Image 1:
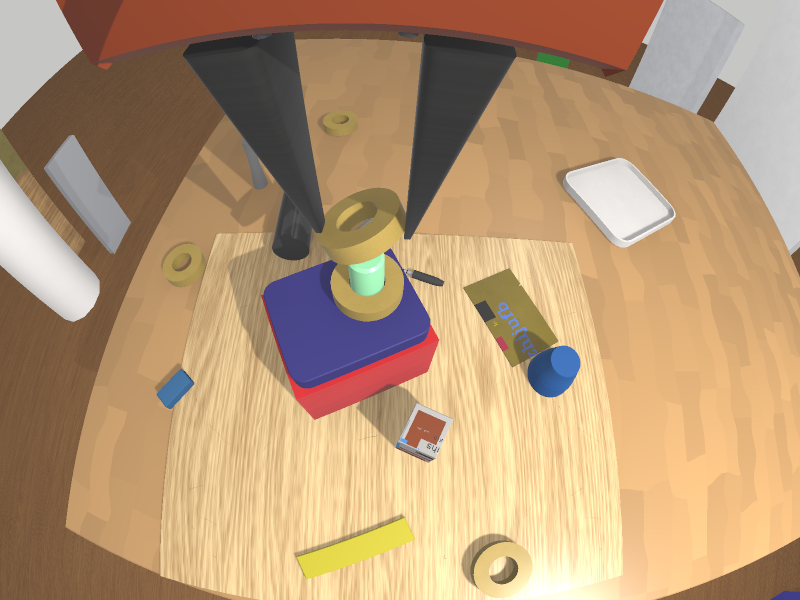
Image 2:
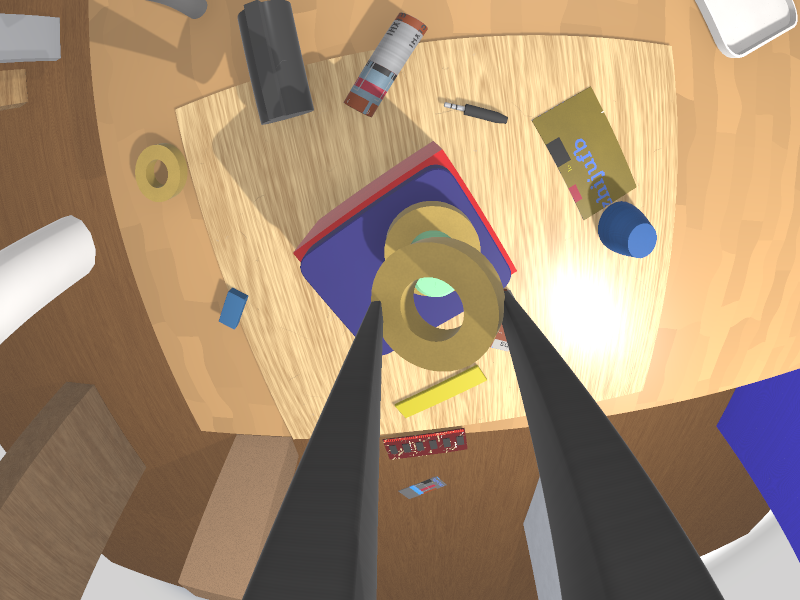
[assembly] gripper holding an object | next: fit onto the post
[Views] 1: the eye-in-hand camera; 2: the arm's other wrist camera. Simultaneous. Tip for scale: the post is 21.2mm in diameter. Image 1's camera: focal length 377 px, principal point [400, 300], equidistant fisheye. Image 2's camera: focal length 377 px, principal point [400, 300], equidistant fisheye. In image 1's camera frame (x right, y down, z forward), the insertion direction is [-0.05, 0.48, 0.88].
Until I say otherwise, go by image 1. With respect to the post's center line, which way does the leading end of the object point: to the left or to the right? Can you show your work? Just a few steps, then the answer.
Leading end at [365, 232]
10 mm back along its center line: [357, 218]
If it were straight, that would be at [365, 219]
The difference has a component of 7.5 px to the left
At about 2.02 px/mm, that's 7.5 / 2.02 = 3.7 mm
Its back end leans asin(3.7 / 10) = 22° that way, so its leading end points to the right
=> Right
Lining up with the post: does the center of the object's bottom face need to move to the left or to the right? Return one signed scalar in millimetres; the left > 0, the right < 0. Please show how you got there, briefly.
Leading end at [365, 232], post at [365, 255]
Gap along the axis ≈ 21.0 mm
Pushed straight on, it lands at [366, 256]
Its miss has a component of 1.0 px to the right
Scale that way ≈ 1.79 px/mm
Offset = 1.0 / 1.79 = 0.6 mm
=> 0.6
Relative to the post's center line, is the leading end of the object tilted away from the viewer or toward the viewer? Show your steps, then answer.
Leading end at [365, 232]
10 mm back along its center line: [357, 218]
If it were straight, that would be at [365, 219]
The difference has a component of 3.4 px away from the viewer
At about 1.52 px/mm, that's 3.4 / 1.52 = 2.2 mm
Its back end leans asin(2.2 / 10) = 13° that way, so its leading end points toward the viewer
=> Toward
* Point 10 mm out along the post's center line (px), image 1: [365, 245]
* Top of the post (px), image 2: [436, 275]
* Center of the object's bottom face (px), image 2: [442, 299]
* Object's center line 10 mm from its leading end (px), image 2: [432, 309]
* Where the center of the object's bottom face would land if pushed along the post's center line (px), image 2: [438, 275]
